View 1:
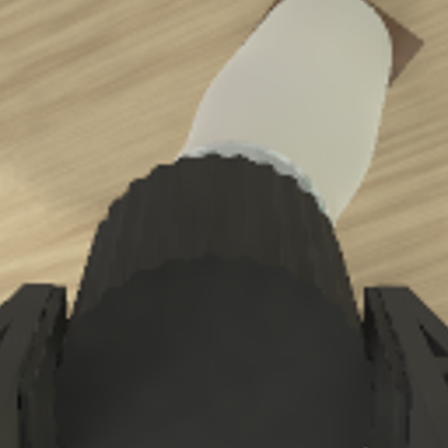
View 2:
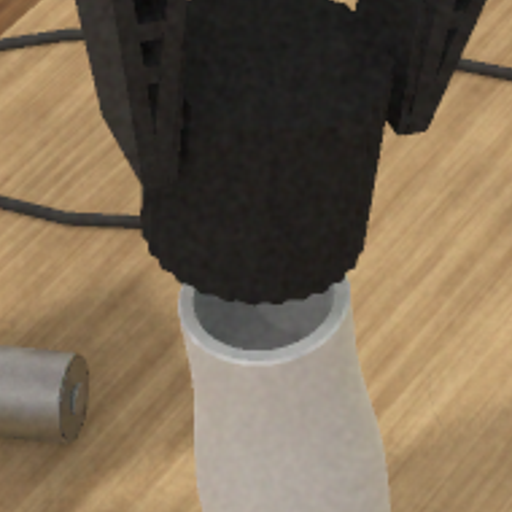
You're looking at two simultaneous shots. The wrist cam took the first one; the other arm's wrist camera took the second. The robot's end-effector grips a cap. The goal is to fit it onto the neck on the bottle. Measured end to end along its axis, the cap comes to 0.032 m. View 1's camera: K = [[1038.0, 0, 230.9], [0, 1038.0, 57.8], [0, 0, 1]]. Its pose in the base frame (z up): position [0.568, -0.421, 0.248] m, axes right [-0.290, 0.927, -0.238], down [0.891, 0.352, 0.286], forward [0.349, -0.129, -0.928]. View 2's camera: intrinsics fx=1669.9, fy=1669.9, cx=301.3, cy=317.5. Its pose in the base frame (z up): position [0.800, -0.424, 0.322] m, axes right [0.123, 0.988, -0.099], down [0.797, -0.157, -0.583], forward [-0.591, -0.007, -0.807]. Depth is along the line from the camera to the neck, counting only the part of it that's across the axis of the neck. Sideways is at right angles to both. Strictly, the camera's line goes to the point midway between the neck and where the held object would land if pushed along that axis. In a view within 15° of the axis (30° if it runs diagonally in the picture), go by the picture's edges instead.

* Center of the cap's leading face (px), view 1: (215, 273)
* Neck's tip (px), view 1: (236, 230)
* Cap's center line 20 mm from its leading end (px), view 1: (215, 349)
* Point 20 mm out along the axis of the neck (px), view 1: (206, 291)
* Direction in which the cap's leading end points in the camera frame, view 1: [-0.01, -0.23, 0.97]
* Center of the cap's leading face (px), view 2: (253, 226)
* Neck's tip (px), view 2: (263, 295)
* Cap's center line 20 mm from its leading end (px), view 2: (264, 120)
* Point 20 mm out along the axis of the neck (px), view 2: (249, 206)
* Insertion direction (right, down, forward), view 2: [0.09, 0.64, 0.76]
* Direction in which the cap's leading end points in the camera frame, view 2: [-0.10, 0.71, 0.70]
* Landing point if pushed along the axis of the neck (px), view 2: (263, 293)
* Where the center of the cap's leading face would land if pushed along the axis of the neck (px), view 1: (237, 228)
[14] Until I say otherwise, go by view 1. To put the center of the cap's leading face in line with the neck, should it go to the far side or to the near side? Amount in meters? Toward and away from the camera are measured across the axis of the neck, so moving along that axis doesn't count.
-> 0.0003 m to the far side
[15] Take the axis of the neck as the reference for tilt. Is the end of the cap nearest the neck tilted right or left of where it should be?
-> left
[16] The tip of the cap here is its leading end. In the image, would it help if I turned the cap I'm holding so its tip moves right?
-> Yes
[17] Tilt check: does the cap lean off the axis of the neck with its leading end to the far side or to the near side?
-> Far side
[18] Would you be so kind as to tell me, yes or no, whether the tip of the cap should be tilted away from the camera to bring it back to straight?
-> No
